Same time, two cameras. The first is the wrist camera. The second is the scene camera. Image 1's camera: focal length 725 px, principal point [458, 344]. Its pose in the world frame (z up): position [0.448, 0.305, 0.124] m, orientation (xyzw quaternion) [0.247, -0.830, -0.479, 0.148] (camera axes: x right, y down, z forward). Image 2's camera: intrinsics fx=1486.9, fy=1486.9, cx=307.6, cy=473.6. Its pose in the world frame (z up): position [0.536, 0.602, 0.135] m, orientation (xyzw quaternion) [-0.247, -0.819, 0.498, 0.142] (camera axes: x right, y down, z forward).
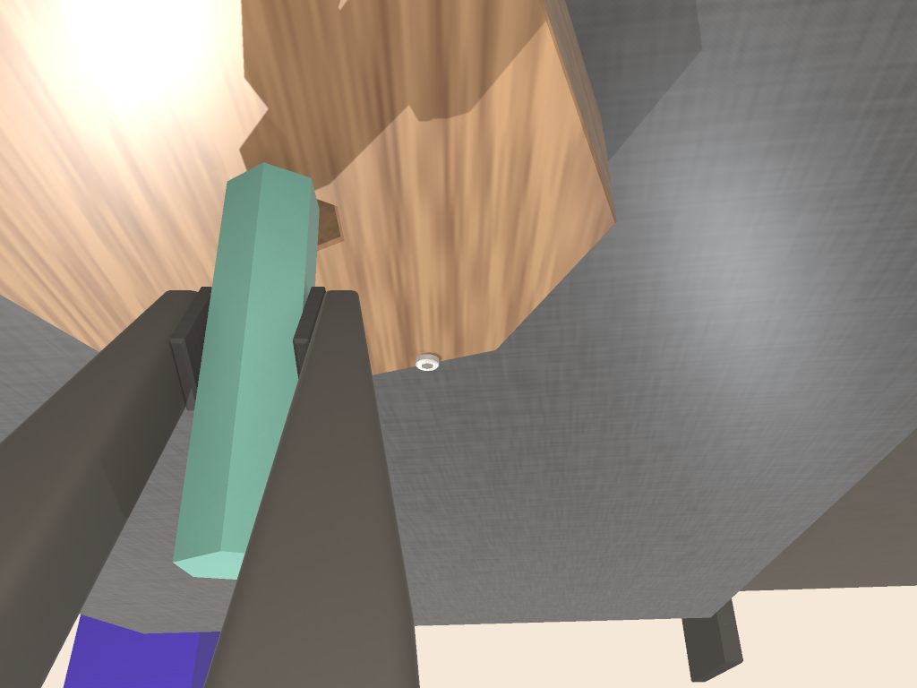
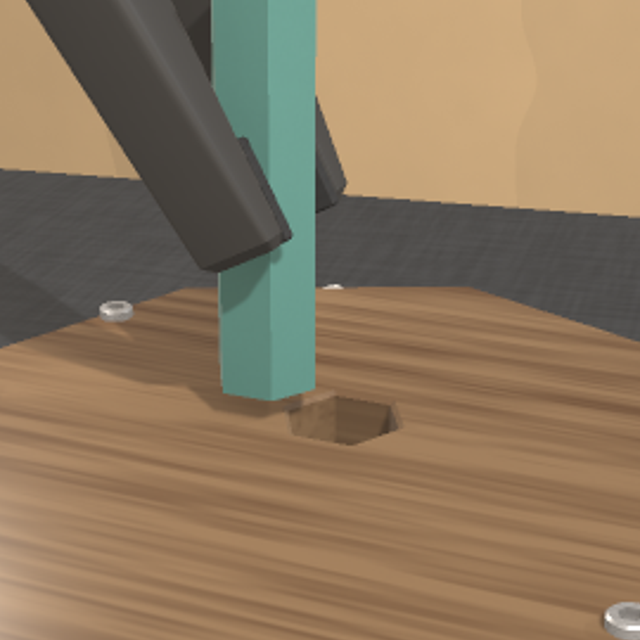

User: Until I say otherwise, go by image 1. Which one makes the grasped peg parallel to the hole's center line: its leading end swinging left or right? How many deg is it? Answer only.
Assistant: Right, 2°
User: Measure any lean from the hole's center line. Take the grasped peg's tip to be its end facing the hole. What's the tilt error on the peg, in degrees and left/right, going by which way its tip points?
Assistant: 2° left
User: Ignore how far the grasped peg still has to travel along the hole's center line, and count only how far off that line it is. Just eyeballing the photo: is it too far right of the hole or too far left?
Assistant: It's too far left.
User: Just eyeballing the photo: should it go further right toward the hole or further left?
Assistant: It should go further right.
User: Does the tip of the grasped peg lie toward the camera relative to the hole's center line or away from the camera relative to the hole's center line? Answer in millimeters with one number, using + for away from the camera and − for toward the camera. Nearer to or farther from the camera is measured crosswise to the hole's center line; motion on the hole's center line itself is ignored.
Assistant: -13
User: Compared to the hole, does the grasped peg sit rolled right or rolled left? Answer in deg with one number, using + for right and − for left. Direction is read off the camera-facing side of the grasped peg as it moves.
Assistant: 0
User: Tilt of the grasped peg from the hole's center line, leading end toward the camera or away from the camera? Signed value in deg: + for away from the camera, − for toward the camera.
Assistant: +1
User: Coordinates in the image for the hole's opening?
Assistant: [294, 224]
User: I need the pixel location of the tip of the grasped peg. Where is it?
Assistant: [274, 196]
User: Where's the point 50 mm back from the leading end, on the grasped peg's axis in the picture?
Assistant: [249, 451]
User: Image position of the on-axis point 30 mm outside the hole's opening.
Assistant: [277, 353]
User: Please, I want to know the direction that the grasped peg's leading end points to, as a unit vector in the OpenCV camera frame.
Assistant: [-0.05, -0.86, 0.50]
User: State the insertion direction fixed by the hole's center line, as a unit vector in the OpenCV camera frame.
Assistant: [-0.01, -0.87, 0.50]
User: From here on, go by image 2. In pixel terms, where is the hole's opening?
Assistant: [342, 416]
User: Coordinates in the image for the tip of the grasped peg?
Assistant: [266, 381]
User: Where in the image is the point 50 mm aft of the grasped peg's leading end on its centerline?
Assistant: [263, 74]
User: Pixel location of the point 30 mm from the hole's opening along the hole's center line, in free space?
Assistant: [342, 241]
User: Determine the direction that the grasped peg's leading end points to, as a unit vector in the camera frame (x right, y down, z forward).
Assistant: [0.00, 0.90, 0.43]
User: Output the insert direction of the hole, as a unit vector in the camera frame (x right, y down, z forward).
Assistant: [0.01, 0.89, 0.46]
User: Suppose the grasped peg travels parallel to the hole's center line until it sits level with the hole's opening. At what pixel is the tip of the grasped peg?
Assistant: [267, 405]
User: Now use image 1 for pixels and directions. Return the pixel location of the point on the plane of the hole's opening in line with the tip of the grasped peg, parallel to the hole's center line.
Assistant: [277, 178]
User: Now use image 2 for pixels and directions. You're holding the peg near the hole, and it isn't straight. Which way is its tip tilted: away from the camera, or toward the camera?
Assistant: toward
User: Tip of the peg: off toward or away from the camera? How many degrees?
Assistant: Toward, 2°
